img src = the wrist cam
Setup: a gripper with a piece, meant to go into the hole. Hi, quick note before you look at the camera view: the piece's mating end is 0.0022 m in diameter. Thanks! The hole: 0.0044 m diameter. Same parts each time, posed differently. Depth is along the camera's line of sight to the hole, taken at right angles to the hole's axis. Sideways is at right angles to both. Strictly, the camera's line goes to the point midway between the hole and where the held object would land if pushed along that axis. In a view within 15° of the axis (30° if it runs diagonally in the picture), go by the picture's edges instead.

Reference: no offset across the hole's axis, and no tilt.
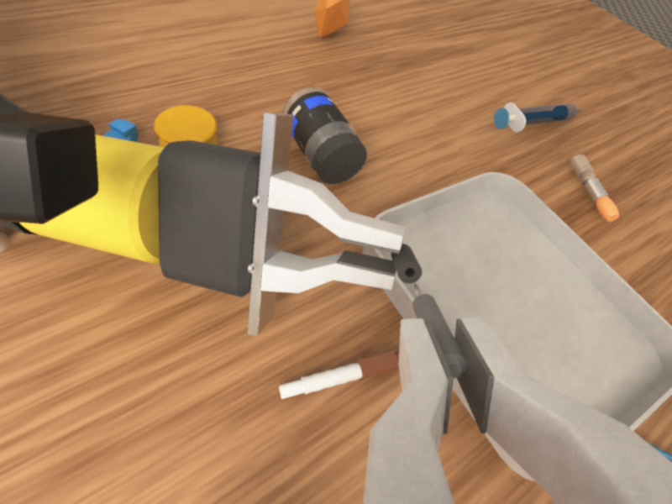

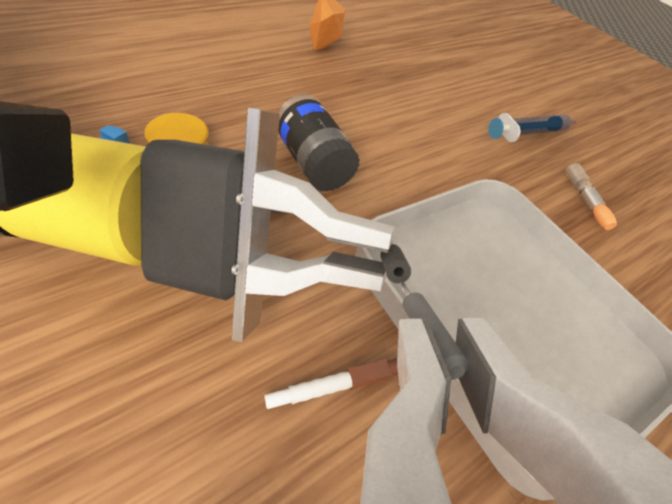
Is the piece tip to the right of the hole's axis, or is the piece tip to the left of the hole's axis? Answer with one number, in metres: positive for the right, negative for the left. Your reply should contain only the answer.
-0.0009
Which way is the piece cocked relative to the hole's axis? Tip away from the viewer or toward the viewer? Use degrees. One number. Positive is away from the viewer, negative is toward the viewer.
-7
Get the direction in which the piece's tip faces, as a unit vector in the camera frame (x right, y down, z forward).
[-0.13, -0.38, 0.92]
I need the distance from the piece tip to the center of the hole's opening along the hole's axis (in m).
0.0050 m

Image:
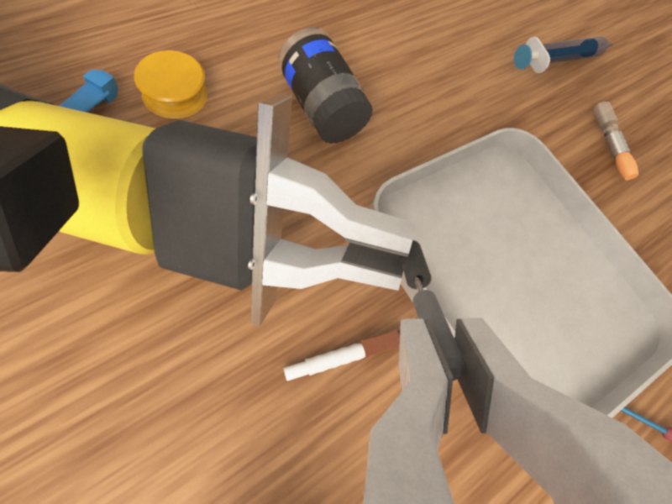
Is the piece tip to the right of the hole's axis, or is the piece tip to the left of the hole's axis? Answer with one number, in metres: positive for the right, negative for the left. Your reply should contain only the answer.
-0.0009
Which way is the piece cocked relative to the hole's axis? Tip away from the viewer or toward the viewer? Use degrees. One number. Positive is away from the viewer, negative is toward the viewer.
7
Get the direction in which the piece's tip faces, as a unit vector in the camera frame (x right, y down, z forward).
[0.00, -0.42, 0.91]
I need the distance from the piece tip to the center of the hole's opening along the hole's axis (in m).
0.0024 m
